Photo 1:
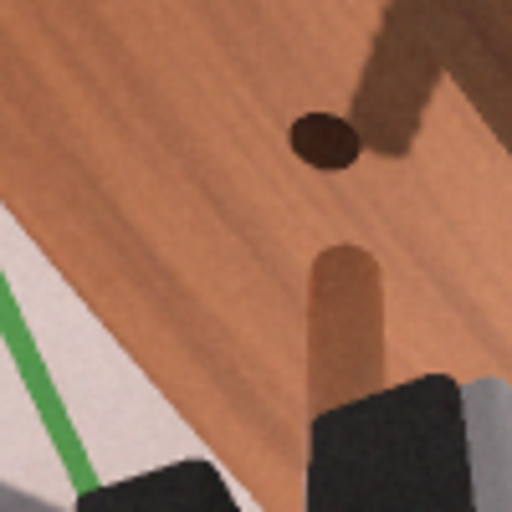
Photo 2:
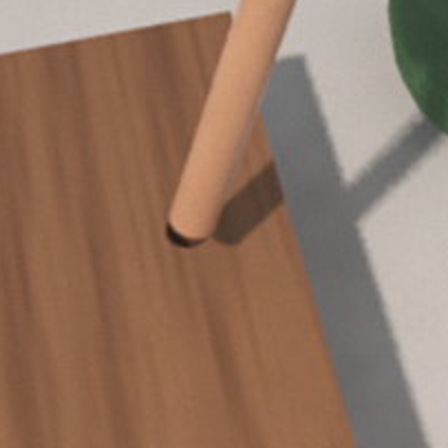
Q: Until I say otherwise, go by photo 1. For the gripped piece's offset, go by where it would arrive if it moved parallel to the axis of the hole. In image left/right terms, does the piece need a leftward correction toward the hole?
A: Yes
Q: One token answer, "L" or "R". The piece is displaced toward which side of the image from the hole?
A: R
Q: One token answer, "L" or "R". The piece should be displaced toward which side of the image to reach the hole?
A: L
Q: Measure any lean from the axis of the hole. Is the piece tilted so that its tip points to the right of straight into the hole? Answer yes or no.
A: no
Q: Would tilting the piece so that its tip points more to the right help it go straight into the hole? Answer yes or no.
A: yes
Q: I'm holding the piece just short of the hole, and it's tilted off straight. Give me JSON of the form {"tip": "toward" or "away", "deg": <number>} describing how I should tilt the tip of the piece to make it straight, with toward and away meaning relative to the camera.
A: {"tip": "toward", "deg": 18}
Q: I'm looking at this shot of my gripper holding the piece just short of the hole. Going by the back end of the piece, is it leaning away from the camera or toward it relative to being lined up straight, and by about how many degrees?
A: Toward the camera, 18°
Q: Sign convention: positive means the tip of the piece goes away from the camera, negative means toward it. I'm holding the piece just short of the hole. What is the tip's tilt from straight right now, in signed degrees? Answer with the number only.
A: 18
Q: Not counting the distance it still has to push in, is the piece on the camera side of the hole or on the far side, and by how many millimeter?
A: On the far side, 3.6 mm.
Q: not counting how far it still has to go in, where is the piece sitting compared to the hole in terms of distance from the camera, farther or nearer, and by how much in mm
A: farther, 3.6 mm
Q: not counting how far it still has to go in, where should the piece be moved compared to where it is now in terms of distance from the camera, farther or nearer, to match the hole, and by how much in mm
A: nearer, 3.6 mm
